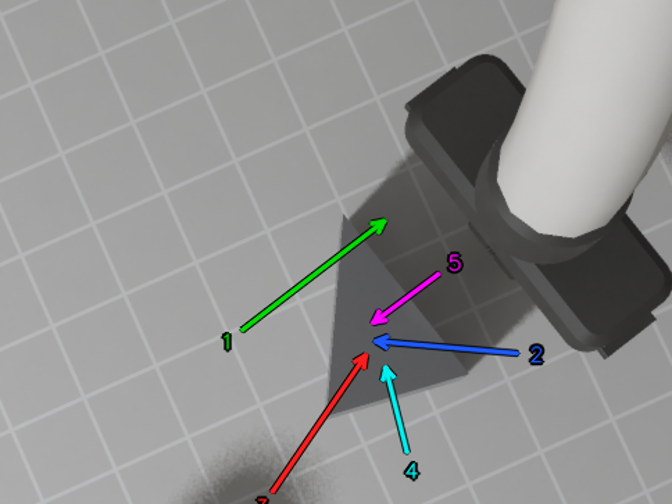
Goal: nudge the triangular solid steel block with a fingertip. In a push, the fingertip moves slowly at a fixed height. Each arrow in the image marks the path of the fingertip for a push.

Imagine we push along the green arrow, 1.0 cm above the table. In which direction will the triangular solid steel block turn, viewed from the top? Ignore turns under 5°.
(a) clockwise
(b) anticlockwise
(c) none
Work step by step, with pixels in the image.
The push goes from (242, 329) to (384, 221).
In the image, it goes mostly right.
The center of mass is at (376, 338).
The push's line passes above the center of mass.
Pushing right, above the center of mass, turns it clockwise.
Answer: a
